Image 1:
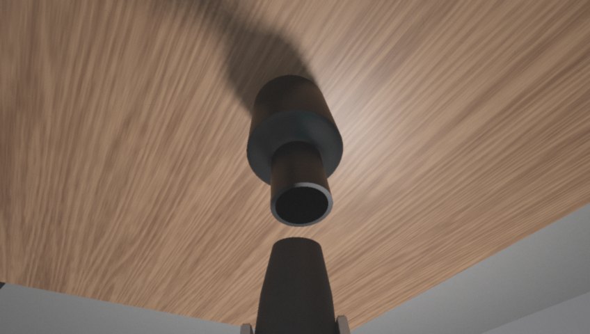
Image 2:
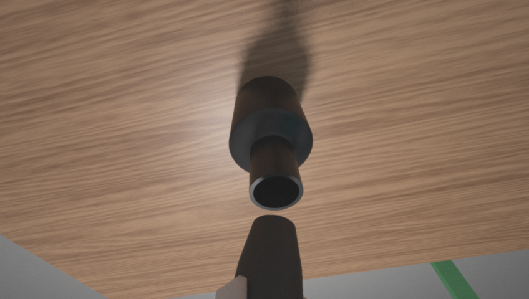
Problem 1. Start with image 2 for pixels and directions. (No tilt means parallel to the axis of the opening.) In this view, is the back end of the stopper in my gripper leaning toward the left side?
Yes
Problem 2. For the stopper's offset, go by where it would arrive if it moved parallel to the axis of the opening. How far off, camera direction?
4 mm too close to the camera.
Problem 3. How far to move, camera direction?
4 mm away from the camera.
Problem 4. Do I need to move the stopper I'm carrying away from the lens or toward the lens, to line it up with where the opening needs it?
I need to move it away from the lens.
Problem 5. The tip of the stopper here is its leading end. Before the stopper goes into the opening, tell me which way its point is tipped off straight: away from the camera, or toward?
Toward
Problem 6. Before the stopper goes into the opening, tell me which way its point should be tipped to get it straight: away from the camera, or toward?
Away
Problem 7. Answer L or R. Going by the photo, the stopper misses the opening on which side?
L
